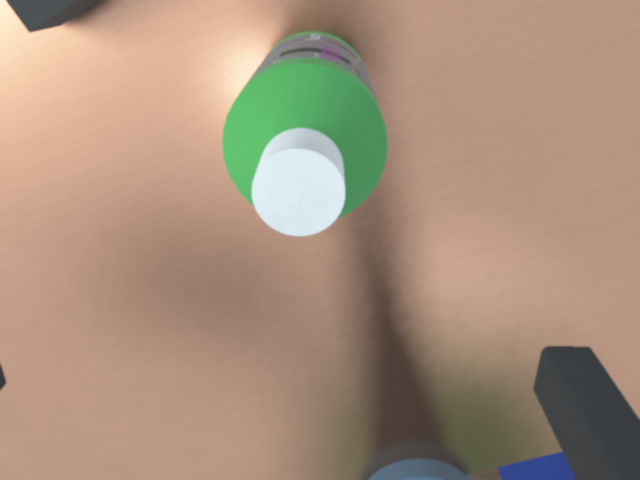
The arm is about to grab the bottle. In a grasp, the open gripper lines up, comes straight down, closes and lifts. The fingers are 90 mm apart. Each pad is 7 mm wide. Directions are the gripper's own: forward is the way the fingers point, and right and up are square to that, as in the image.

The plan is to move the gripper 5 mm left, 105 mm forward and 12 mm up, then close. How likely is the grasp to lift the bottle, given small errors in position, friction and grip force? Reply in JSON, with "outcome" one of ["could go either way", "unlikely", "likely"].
{"outcome": "could go either way"}

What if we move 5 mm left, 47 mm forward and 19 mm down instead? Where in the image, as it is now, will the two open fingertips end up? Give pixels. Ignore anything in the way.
[96, 305] and [444, 310]
